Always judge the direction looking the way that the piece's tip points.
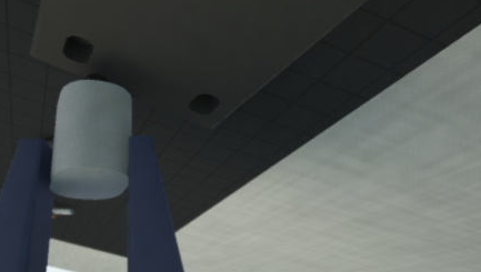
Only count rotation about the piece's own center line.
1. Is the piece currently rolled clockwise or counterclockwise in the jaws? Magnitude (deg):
Clockwise, 22 degrees
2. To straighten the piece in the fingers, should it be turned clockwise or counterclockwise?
Counterclockwise
